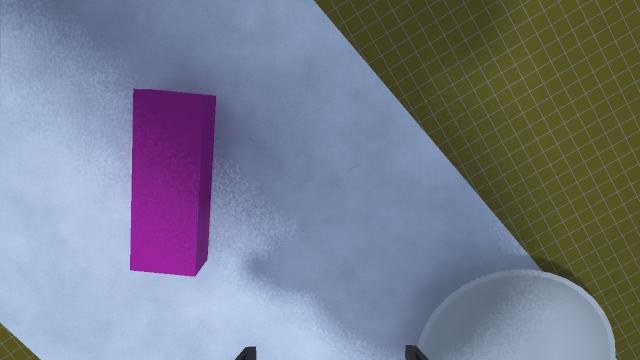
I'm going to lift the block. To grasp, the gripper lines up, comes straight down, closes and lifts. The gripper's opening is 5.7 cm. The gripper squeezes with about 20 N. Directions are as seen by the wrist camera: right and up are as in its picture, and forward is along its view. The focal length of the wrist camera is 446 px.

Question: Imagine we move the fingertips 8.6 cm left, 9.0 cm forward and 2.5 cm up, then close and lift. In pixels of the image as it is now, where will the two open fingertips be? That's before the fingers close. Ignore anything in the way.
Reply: (131, 250) and (227, 249)

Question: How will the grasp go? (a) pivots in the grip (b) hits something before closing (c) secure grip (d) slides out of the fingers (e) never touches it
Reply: c
